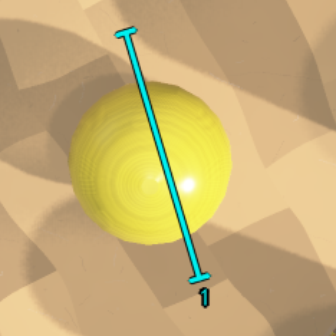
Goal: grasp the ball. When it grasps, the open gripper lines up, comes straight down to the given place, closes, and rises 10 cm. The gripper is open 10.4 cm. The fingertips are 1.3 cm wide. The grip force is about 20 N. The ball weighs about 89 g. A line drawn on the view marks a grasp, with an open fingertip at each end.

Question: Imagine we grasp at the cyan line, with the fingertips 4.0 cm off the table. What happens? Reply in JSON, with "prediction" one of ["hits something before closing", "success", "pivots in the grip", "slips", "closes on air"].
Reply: {"prediction": "success"}
